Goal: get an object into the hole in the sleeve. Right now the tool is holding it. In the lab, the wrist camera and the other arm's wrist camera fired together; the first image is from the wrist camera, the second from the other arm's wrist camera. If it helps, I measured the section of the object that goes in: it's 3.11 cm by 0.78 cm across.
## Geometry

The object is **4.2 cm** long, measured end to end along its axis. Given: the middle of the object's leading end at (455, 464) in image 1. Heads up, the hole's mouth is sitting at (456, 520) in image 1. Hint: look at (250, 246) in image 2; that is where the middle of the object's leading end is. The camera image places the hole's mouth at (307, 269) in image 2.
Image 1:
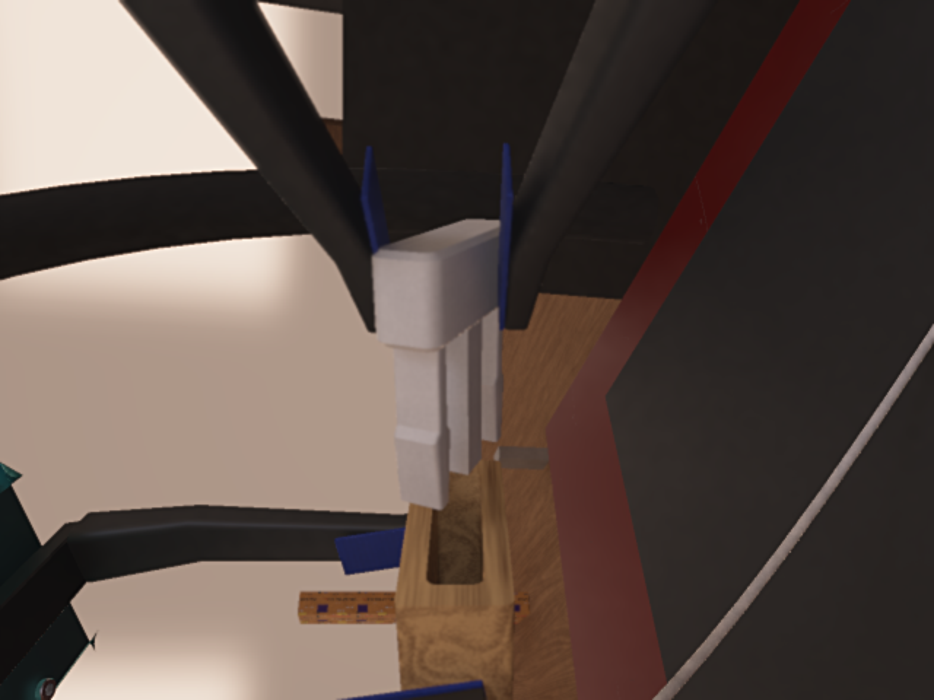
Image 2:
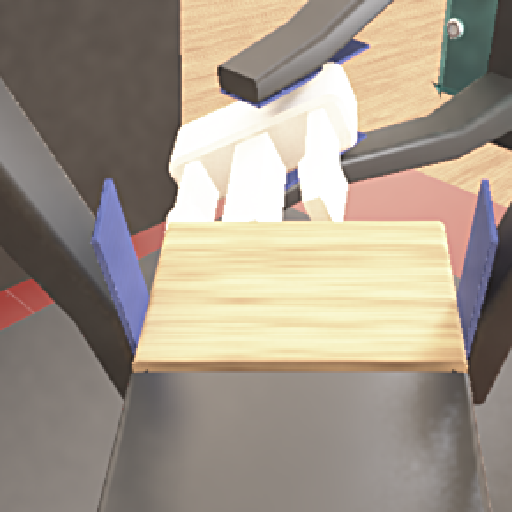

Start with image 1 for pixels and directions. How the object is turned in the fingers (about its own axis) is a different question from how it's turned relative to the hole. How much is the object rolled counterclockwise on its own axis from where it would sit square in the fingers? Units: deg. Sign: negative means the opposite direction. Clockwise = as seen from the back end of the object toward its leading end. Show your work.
Across its leading end, its midline runs from (436, 460) to (475, 468)
Square in the fingers, that would run from (434, 464) to (476, 464)
So it's rolled about 23° clockwise
Final answer: -23
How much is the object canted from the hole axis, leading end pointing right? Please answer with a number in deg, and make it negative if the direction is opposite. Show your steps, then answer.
Leading end at (455, 464)
30 mm back along its center line: (453, 306)
If it were straight, that would be at (451, 306)
The difference has a component of 1.6 px right
At about 6.02 px/mm, that's 1.6 / 6.02 = 0.3 mm
Its back end leans asin(0.3 / 30) = 1° that way, so its leading end points left
Final answer: -1
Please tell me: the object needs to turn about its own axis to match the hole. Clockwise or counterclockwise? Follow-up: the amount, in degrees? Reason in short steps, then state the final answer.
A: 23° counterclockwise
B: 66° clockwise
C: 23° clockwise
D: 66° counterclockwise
Across its leading end, its midline runs from (436, 460) to (475, 468)
Matched to the hole, that would run from (434, 464) to (476, 464)
So it's rolled about 23° clockwise
Final answer: A
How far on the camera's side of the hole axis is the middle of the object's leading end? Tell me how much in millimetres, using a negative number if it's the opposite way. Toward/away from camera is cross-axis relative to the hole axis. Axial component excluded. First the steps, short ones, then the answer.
Image 1: leading end at (455, 464), hole at (456, 520)
Image 2: leading end at (250, 246), hole at (307, 269)
Let g be the gap along the axis, d the offset away from image 1's camera, and s the offset to the right in image 1
s ≈ 0.0 mm
In image 1 it looks 9.8 mm out along the axis: 0.82 g + 0.57 d = 9.8
In image 2 it looks -9.1 mm across the axis (right is positive): -1.0 d + 0.03 s = -9.1
Solving: g = 5.6 mm, d = 9.1 mm
Final answer: -9.1
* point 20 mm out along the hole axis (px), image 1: (454, 414)
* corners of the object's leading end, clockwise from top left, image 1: (466, 428), (501, 435), (441, 510), (399, 499)
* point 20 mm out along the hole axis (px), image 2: (309, 196)
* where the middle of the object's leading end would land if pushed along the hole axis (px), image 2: (247, 268)
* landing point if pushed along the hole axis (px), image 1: (456, 490)
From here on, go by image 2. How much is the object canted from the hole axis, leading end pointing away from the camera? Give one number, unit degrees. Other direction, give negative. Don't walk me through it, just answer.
0
